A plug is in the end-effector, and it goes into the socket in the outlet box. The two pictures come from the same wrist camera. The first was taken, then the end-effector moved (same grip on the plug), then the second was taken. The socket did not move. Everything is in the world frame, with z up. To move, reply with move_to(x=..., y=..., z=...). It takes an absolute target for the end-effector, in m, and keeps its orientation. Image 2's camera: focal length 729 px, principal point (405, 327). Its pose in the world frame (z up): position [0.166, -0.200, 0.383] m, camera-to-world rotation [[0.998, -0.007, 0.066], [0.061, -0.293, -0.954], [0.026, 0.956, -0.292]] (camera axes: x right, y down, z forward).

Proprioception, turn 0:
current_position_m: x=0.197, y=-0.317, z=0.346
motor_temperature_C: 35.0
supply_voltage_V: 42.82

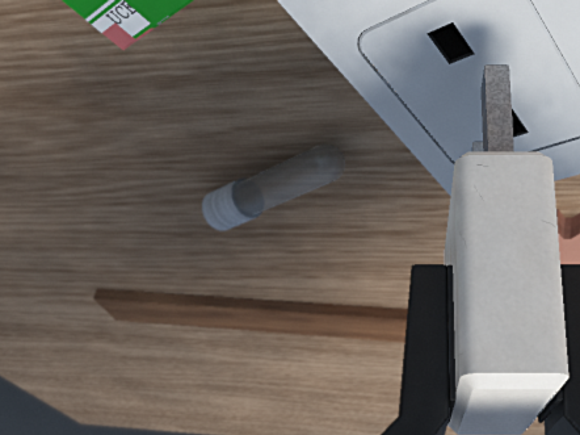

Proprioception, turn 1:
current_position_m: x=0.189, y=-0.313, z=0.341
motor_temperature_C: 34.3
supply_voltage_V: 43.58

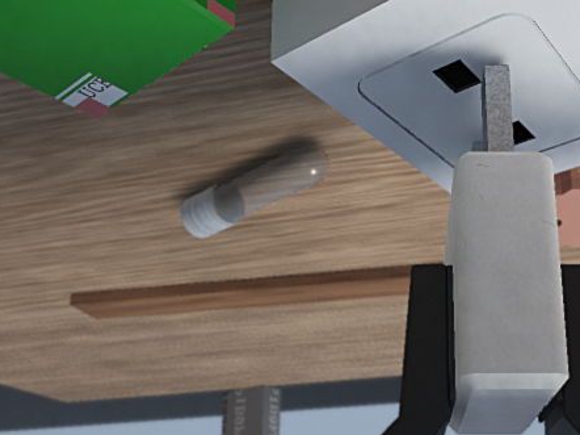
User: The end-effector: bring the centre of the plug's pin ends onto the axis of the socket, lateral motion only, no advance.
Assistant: move_to(x=0.189, y=-0.313, z=0.341)
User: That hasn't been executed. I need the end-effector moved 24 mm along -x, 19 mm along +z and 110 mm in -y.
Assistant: move_to(x=0.165, y=-0.423, z=0.360)
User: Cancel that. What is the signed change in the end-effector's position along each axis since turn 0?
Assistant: x=-0.008, y=0.004, z=-0.005
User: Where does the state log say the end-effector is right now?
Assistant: x=0.189, y=-0.313, z=0.341
